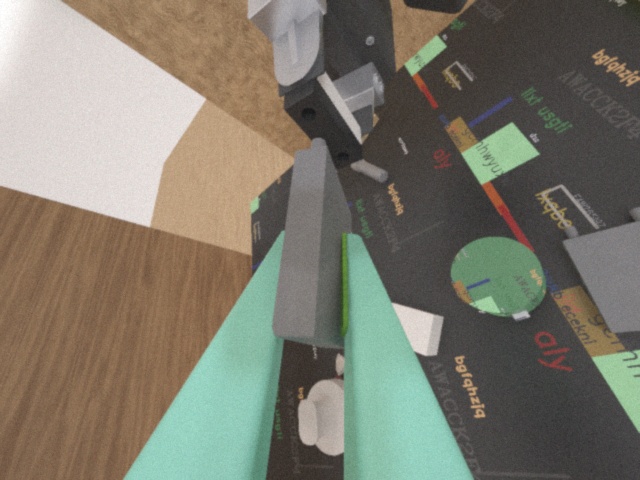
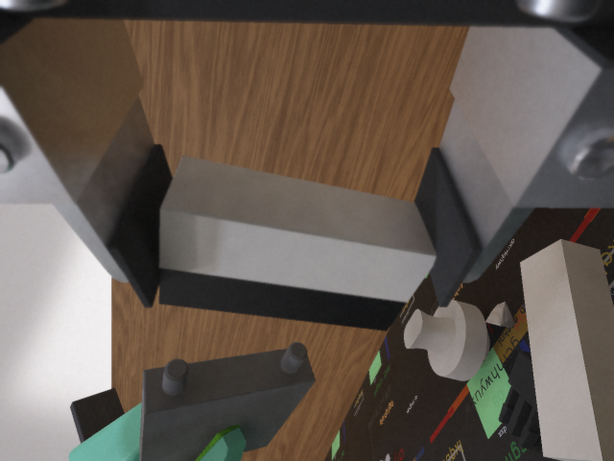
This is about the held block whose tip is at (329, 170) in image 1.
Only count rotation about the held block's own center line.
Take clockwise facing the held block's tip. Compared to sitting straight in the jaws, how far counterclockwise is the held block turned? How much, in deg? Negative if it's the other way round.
-18
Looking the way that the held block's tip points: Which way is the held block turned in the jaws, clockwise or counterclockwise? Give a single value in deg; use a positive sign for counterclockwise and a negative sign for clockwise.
18
